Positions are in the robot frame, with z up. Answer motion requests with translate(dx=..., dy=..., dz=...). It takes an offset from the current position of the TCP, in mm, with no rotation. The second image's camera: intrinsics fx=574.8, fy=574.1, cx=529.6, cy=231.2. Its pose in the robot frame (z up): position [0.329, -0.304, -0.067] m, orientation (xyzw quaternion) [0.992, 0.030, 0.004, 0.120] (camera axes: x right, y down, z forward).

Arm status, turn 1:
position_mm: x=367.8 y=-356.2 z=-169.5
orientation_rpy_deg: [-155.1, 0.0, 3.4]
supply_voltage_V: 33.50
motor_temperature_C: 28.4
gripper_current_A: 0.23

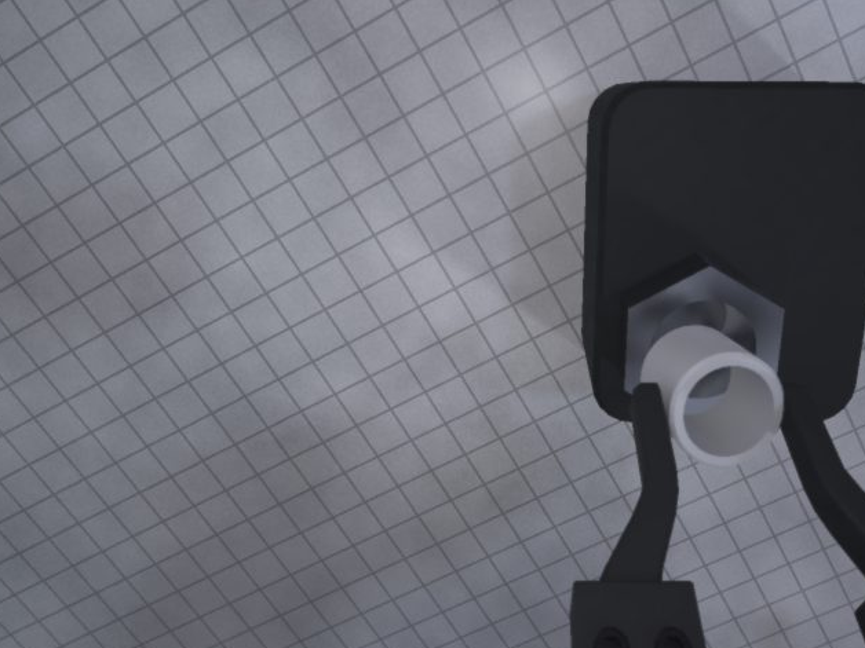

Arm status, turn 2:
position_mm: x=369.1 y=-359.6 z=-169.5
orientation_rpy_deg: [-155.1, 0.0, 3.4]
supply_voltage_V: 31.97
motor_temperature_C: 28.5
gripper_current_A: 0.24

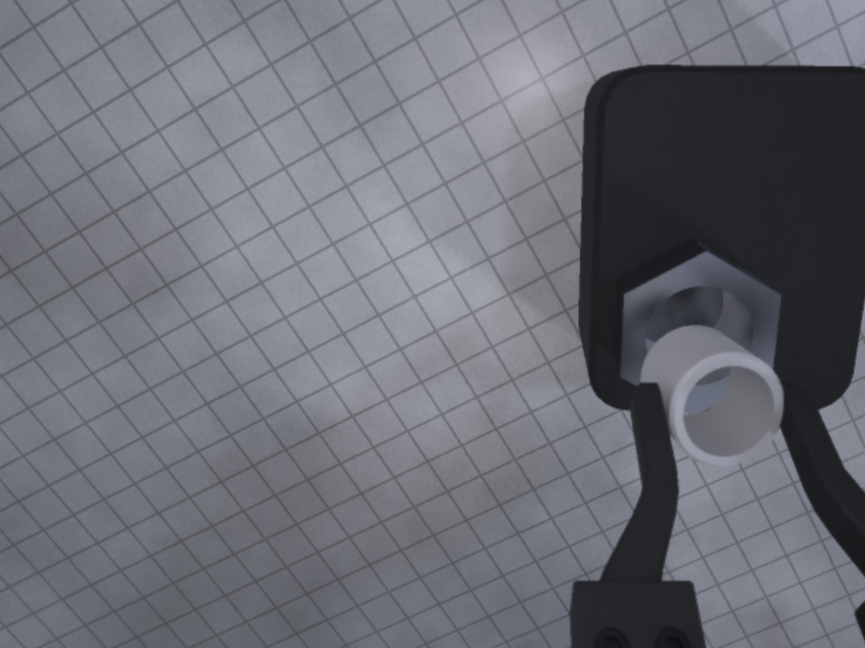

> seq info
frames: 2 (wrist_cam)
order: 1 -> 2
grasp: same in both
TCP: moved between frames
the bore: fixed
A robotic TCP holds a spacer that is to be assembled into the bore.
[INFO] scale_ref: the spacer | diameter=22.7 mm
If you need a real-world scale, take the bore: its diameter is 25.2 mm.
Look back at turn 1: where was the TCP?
x=367.8 y=-356.2 z=-169.5
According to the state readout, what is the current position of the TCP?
x=369.1 y=-359.6 z=-169.5
